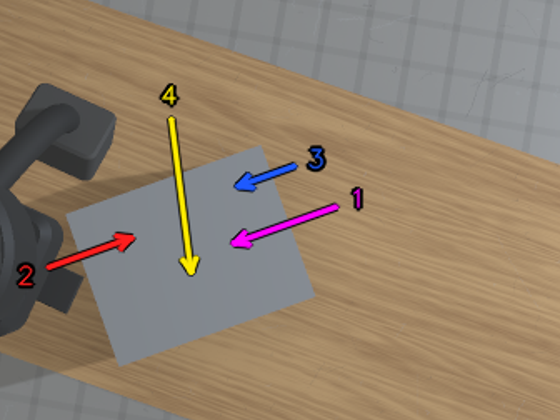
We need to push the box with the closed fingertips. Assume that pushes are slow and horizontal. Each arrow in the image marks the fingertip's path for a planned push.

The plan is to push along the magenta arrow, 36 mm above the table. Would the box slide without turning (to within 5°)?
Yes

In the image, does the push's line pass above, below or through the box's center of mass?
Through it

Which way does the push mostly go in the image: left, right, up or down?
left

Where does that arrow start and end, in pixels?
From (335, 206) to (234, 243)
